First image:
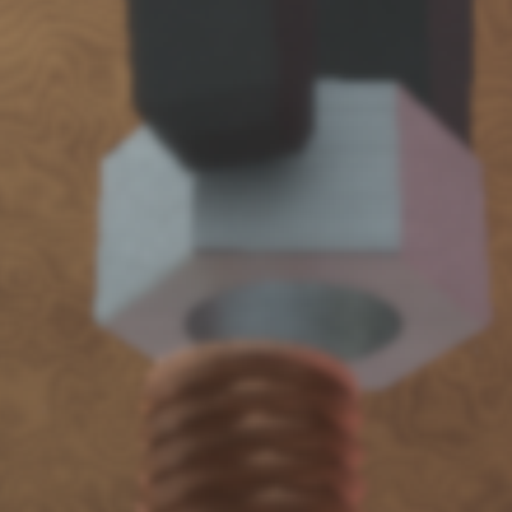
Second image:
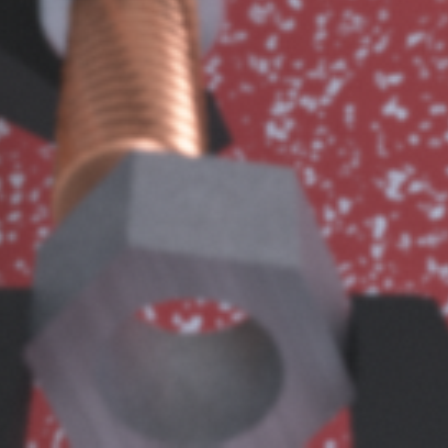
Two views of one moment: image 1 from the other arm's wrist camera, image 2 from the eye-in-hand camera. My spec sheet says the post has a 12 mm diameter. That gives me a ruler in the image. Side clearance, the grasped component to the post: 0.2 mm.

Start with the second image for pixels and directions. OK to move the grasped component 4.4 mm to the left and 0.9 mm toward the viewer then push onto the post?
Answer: No. Tilt the grasped component's rear end 2 degrees to the right, pivoting on its leading end. Then make that move, and slide it straight on.
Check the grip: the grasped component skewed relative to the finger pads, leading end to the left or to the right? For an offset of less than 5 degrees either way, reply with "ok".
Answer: ok
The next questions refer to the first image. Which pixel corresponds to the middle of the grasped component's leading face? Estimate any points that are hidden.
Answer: (293, 326)
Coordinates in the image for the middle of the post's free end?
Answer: (251, 383)
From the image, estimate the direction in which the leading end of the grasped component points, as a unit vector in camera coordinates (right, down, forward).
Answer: [0.00, 0.81, -0.58]
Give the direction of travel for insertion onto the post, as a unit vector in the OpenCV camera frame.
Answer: [0.00, 0.79, -0.62]
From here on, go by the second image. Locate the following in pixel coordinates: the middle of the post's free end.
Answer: (130, 209)
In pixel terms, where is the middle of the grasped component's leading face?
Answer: (192, 264)
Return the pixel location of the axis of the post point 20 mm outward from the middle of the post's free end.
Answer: (127, 419)
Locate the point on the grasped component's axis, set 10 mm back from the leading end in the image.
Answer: (190, 372)
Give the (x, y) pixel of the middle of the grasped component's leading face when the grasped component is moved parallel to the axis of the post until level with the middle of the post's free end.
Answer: (190, 217)
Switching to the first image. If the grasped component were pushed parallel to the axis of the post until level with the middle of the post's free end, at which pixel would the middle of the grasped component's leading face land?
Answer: (294, 413)
